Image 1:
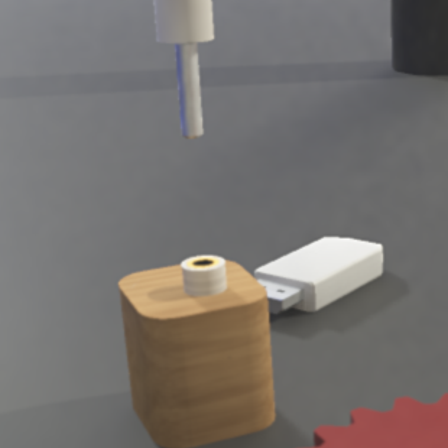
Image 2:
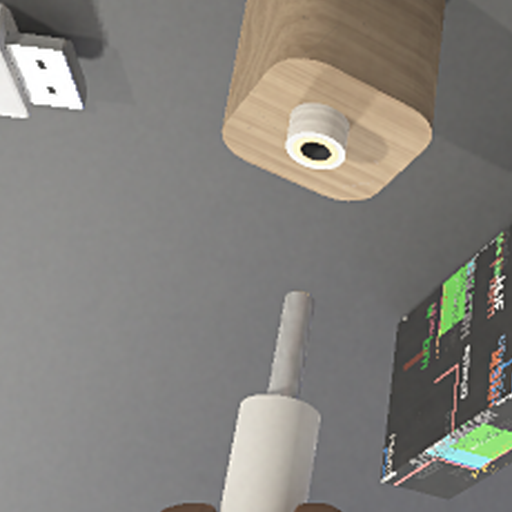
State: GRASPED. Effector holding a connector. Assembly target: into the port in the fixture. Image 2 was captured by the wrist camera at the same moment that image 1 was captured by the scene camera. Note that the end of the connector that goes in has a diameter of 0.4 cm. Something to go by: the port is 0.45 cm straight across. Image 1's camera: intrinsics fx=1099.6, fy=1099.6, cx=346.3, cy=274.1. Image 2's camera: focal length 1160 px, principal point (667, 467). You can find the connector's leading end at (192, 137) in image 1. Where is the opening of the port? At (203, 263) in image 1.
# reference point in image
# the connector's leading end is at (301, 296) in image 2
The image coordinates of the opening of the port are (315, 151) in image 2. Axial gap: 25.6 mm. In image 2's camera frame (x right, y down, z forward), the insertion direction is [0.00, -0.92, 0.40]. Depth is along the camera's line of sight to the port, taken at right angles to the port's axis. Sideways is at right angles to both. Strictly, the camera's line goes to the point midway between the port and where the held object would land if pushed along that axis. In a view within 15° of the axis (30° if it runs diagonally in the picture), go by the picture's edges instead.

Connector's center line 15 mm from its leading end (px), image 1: (186, 56)
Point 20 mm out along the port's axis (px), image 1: (194, 164)
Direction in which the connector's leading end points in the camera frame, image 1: [0.02, 0.94, 0.33]
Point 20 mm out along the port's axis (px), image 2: (298, 265)
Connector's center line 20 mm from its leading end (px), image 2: (278, 425)
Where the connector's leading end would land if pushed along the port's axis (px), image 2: (323, 147)
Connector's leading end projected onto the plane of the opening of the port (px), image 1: (203, 265)

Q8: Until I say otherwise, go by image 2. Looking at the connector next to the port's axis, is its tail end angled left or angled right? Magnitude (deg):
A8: 1 degree left

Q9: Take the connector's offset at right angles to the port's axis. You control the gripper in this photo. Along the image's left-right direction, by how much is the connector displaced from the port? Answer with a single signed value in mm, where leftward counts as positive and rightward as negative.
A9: -0.9 mm

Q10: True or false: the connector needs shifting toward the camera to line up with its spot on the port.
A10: False

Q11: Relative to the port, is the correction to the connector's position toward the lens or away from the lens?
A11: Away from the lens
